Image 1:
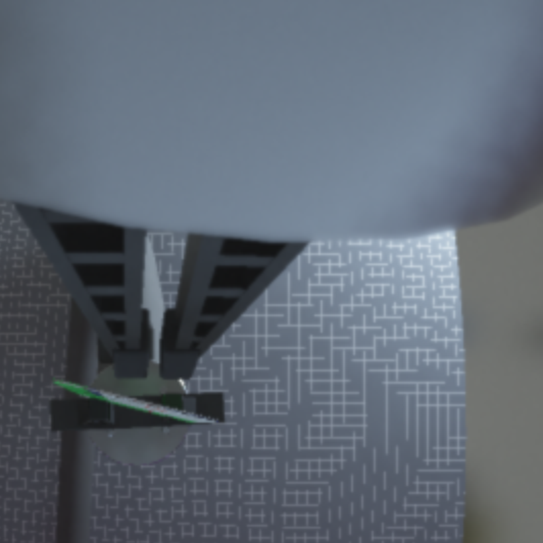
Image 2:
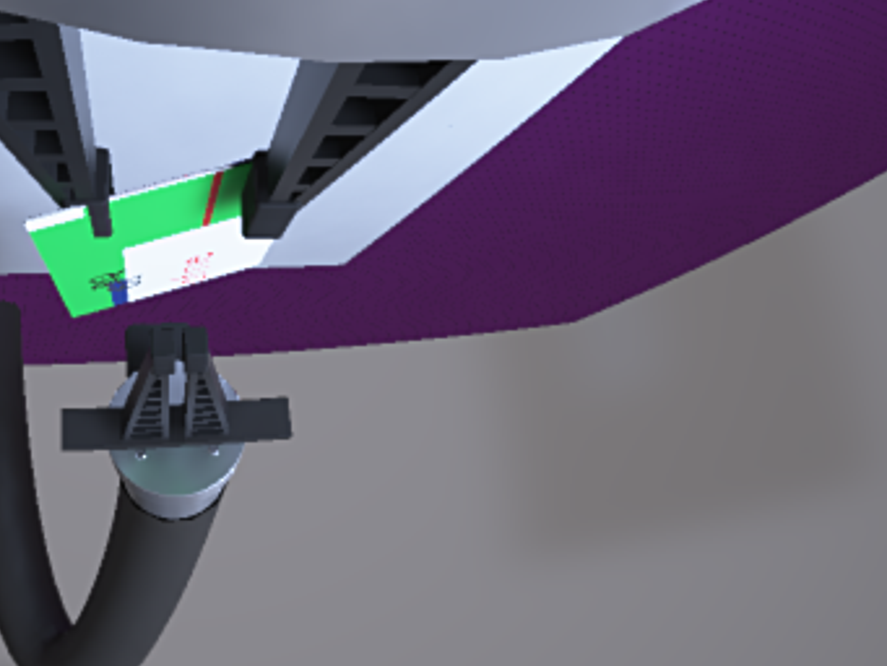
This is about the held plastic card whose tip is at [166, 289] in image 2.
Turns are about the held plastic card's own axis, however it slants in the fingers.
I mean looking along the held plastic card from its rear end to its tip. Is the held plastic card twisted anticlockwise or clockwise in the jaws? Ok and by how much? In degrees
Anticlockwise, 17°
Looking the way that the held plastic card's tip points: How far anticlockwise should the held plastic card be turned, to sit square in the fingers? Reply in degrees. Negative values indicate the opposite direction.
-17
